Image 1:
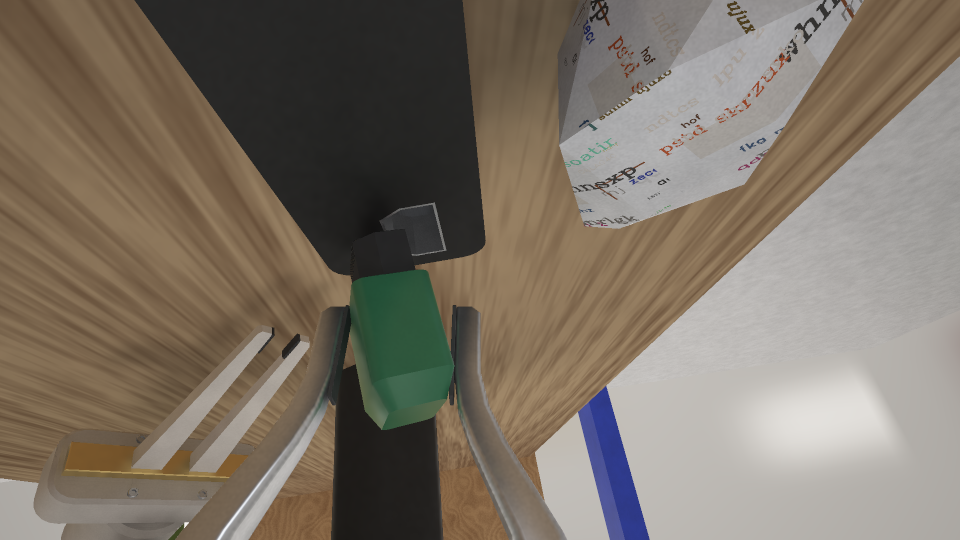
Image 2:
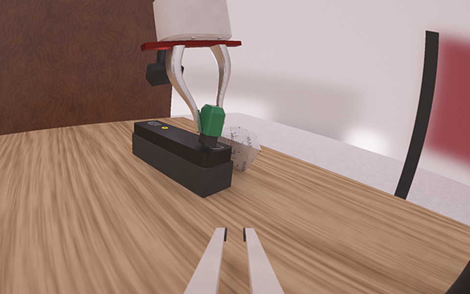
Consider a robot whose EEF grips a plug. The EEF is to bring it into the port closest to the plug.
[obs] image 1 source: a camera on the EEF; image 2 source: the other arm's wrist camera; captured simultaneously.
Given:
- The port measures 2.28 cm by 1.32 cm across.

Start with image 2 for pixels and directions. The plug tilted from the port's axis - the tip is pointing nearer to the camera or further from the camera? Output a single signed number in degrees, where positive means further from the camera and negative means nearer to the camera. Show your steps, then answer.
If it were straight, the plug would be seen about 73° from end-on
It's seen about 76° from end-on
Its back end leans 76 - 73 = 3° further from the camera, so its tip points nearer to the camera
Answer: -3
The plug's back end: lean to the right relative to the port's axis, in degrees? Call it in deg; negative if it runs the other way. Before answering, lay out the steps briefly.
Tip at (206, 144)
30 mm back along its center line: (211, 117)
If it were straight, that would be at (208, 117)
The difference has a component of 3.4 px to the right
At about 0.93 px/mm, that's 3.4 / 0.93 = 3.7 mm
Its back end leans asin(3.7 / 30) = 7° that way, so its tip points to the left
Answer: 7
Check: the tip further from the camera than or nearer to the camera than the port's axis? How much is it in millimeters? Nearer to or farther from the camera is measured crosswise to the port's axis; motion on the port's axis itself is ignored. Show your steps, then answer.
Image 2: tip at (206, 144), port at (212, 145)
Image 1: tip at (375, 253), port at (414, 233)
Let g be the gap along the axis, d the offset away from image 2's camera, and s the offset to the right in image 2
s ≈ -6.8 mm
In image 2 it looks 0.9 mm out along the axis: 0.96 g + 0.29 d = 0.9
In image 1 it looks 4.3 mm out along the axis: 0.85 g - 0.42 d + 0.33 s = 4.3
Solving: g = 3.5 mm, d = -8.5 mm
Answer: nearer, 8.5 mm
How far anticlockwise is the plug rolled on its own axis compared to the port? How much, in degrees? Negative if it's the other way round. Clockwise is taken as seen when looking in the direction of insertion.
-18
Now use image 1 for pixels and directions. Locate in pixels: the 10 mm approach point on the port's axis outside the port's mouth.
(418, 265)
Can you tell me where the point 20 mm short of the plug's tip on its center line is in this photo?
(391, 323)
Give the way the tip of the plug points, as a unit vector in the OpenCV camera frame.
[-0.28, -0.87, 0.40]
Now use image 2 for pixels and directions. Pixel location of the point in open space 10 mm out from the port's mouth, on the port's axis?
(212, 137)
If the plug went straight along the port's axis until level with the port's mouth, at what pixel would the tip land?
(205, 147)
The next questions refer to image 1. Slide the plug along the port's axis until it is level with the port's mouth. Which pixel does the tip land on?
(374, 242)
